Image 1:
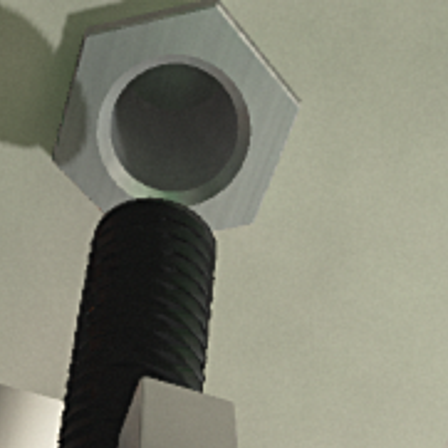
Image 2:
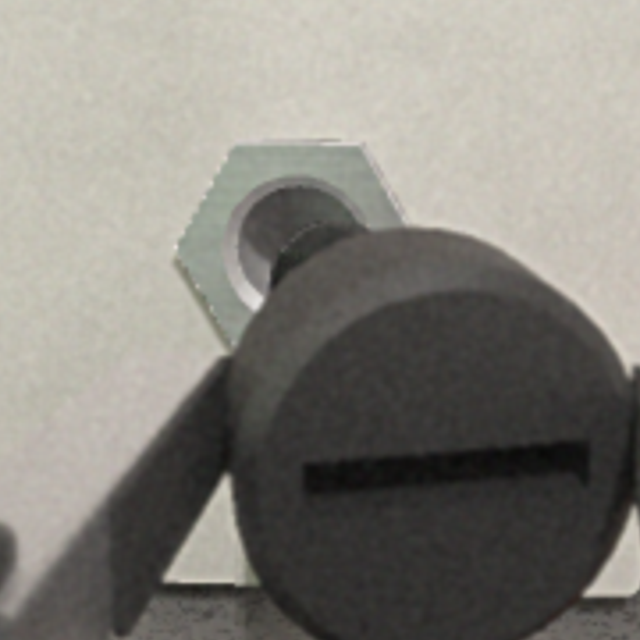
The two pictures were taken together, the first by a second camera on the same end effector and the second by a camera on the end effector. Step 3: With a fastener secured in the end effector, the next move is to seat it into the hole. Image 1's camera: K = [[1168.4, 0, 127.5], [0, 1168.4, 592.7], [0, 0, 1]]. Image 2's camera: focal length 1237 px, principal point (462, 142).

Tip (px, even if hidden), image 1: (154, 244)
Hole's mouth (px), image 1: (173, 134)
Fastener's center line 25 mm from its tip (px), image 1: (138, 364)
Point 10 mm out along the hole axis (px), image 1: (173, 159)
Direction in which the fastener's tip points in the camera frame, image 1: [0.10, -0.85, 0.51]
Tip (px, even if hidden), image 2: (334, 283)
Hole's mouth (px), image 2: (298, 251)
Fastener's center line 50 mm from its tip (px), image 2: (396, 386)
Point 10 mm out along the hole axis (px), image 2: (286, 265)
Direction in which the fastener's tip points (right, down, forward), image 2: [-0.23, -0.12, 0.97]
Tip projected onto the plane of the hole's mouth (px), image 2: (354, 251)
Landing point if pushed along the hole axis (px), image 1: (157, 187)

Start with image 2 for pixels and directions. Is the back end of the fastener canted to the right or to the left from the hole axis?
Right

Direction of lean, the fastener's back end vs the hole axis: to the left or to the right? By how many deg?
Right, 17 degrees

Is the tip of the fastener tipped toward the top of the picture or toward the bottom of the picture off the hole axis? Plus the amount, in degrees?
Down, 1 degree

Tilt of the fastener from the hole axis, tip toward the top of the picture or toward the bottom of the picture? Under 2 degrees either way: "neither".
neither
